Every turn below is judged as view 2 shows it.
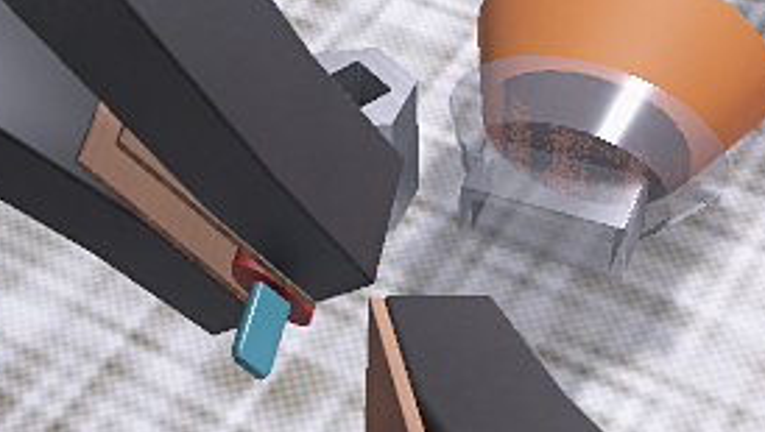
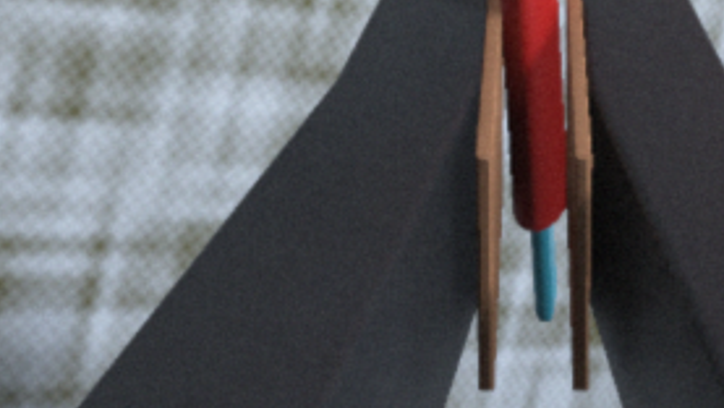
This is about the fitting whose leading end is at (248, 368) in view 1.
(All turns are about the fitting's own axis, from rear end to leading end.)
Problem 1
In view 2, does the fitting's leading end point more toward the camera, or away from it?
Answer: Away

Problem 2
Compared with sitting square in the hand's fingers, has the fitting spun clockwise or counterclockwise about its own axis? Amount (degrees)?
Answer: Clockwise, 6 deg
